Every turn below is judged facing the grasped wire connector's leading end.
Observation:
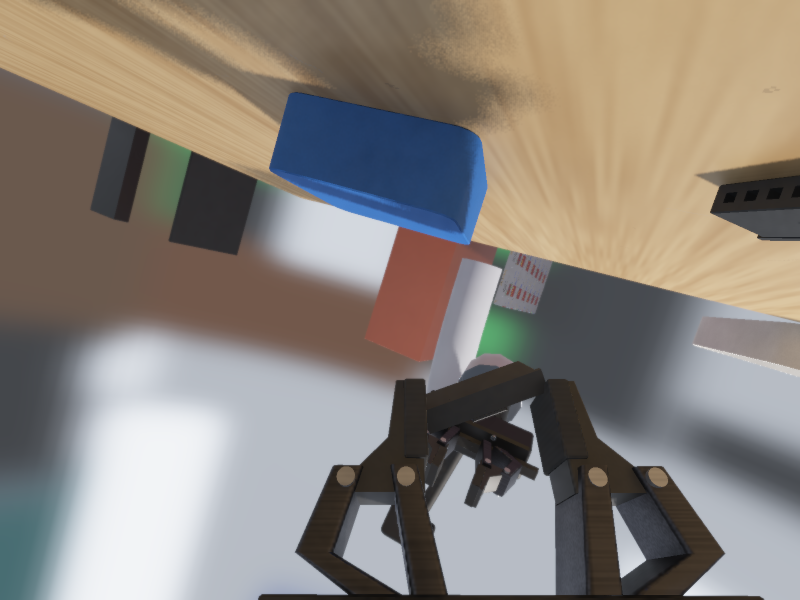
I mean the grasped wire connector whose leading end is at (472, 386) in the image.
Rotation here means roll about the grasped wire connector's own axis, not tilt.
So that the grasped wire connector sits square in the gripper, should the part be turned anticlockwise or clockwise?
Anticlockwise
